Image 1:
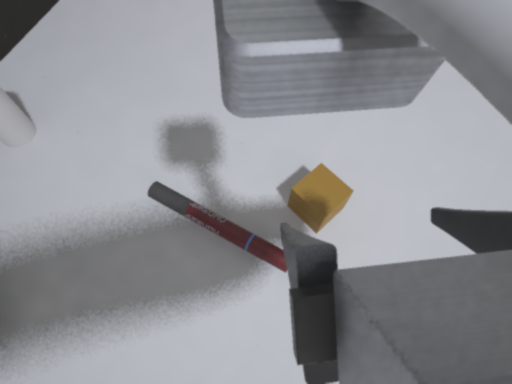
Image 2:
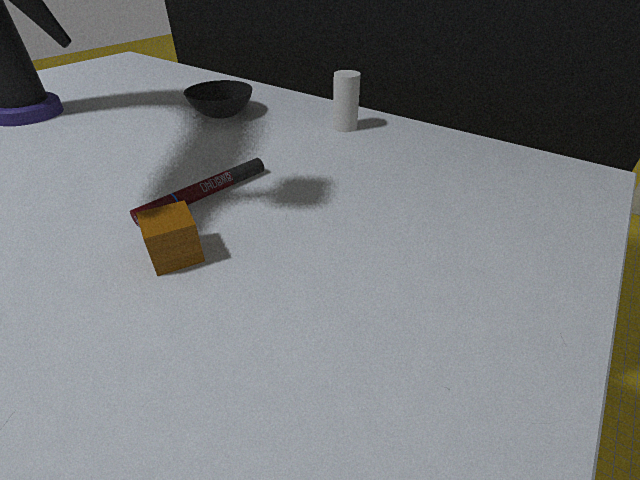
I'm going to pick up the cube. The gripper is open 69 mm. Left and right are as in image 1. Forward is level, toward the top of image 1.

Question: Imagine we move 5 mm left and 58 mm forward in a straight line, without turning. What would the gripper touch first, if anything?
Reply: Nothing
